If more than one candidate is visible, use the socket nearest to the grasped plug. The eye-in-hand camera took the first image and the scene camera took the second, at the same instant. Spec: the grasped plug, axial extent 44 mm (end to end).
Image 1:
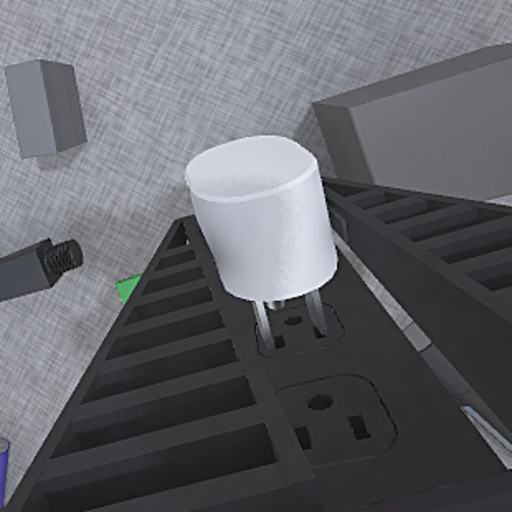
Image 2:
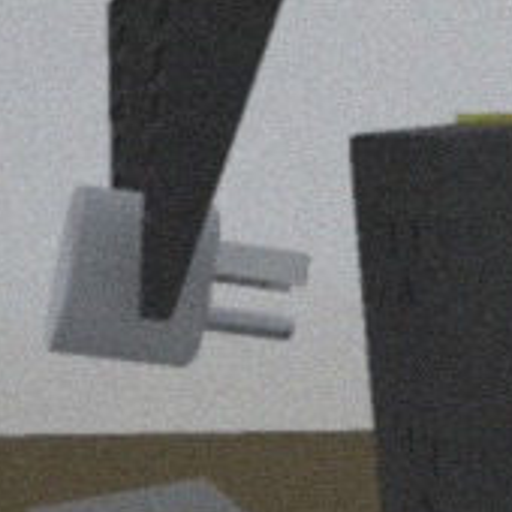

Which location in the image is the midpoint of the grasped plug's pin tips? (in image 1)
(285, 319)
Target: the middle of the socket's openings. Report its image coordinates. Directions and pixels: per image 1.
(325, 416)
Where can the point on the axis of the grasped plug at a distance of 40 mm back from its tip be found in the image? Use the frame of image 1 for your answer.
(249, 180)
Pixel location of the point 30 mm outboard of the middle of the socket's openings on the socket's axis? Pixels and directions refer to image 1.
(278, 301)
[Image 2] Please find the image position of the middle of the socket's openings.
(405, 264)
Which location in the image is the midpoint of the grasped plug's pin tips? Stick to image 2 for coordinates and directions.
(295, 299)
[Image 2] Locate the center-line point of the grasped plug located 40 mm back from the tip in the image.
(85, 270)
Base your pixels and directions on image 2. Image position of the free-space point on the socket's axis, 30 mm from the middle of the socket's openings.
(261, 285)
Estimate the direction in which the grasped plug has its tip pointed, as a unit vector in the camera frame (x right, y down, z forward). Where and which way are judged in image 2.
[0.90, 0.18, 0.39]
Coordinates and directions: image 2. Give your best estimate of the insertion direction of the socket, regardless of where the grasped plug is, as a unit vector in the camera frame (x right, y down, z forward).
[0.86, -0.09, 0.50]
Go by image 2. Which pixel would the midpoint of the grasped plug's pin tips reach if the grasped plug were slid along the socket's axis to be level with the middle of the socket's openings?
(408, 282)
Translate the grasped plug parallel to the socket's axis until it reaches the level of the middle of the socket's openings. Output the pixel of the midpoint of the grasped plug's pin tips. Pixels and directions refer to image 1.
(320, 406)
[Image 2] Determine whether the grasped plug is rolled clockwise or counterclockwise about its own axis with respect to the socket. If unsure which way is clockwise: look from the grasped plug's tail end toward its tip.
Counterclockwise
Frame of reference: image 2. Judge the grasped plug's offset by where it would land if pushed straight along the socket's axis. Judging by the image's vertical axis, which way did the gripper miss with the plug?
Down
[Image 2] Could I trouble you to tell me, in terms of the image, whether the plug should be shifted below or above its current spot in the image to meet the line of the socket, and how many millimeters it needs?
Above, 3.7 mm
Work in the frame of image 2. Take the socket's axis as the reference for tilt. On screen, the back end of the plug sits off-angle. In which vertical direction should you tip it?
Down
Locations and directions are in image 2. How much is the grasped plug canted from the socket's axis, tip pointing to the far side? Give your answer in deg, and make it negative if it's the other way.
-5
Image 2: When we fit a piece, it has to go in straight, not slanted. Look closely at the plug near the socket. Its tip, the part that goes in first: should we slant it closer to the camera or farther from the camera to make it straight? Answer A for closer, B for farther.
B
